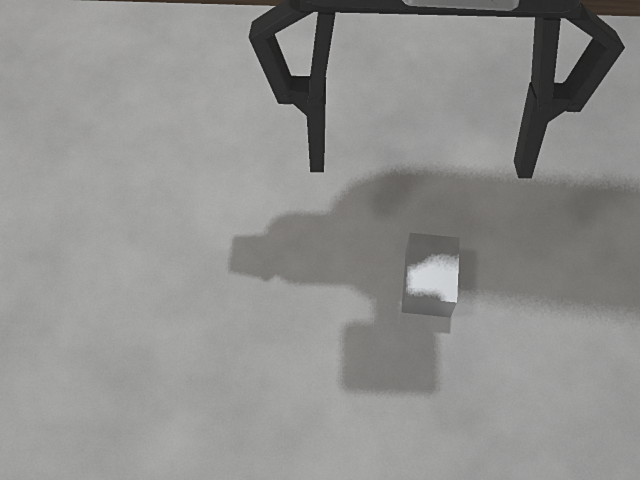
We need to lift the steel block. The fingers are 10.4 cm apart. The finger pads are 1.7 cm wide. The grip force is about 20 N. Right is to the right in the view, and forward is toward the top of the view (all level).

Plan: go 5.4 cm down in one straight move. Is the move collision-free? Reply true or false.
true
